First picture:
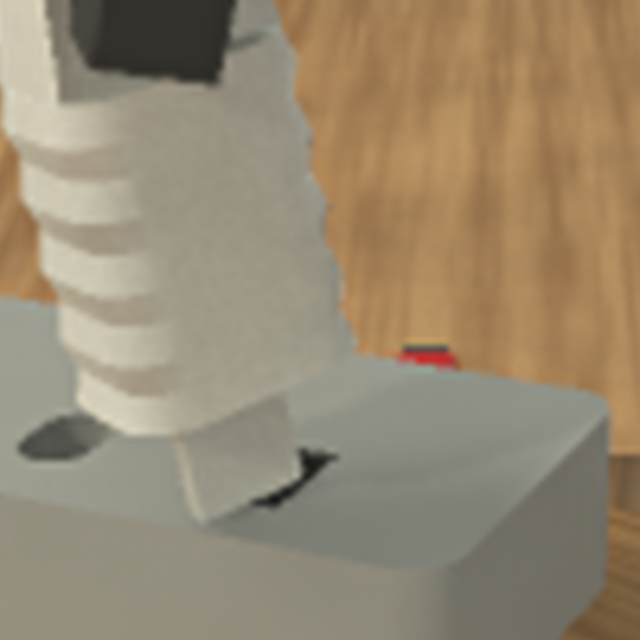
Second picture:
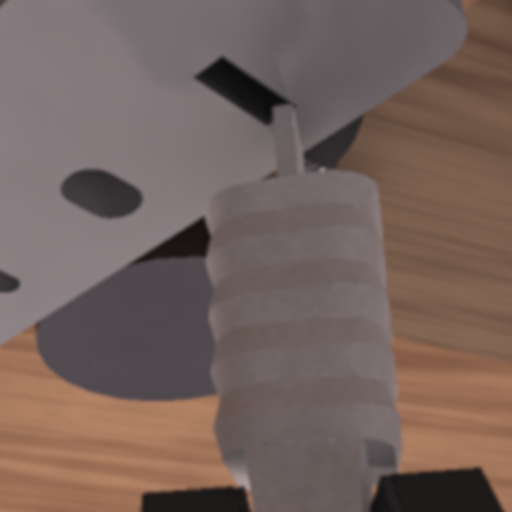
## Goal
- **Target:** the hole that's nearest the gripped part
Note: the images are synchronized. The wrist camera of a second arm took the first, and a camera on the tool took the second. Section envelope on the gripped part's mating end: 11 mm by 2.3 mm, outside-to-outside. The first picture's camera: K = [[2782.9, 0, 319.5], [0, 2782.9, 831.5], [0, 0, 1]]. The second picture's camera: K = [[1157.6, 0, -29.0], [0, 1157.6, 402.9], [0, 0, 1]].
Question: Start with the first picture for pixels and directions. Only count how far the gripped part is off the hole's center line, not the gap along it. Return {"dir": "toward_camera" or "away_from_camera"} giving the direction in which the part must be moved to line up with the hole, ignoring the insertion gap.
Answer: {"dir": "away_from_camera"}

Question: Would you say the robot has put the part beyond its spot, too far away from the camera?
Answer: No

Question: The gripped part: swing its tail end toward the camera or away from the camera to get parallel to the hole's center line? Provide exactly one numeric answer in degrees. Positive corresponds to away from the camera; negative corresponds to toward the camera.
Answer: 1

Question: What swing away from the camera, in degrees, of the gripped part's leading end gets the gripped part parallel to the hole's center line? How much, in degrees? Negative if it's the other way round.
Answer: -1

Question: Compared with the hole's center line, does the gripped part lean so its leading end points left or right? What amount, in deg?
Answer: right, 10 deg

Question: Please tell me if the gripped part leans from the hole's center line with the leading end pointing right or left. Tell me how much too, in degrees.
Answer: right, 10 deg

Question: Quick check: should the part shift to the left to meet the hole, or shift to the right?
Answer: It should shift to the right.

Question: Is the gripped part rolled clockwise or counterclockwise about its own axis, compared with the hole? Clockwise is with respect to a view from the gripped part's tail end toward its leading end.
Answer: clockwise

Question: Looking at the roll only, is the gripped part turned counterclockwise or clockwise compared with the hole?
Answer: clockwise
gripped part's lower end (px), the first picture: (248, 497)
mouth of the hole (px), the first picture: (287, 477)
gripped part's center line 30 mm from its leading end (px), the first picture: (173, 192)
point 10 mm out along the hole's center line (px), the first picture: (283, 379)
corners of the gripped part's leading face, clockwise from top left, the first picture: (195, 516), (289, 472), (300, 478), (206, 522)
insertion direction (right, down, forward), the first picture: [0.03, 0.85, 0.52]
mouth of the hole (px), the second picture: (245, 92)
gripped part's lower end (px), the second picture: (287, 128)
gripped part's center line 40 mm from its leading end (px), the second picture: (310, 446)
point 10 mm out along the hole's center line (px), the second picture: (254, 158)
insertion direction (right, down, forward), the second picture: [0.01, -0.88, 0.47]
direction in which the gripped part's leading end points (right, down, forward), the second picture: [0.02, -0.95, 0.31]
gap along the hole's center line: 1.2 mm
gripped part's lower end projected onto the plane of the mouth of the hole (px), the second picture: (286, 120)
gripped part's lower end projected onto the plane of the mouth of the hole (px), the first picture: (248, 509)

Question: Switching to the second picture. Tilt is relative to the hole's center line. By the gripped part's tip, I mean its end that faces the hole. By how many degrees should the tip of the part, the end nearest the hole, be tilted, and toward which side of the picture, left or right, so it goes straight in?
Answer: 4° to the left

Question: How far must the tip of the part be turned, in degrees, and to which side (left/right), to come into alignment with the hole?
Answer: 4 degrees, left
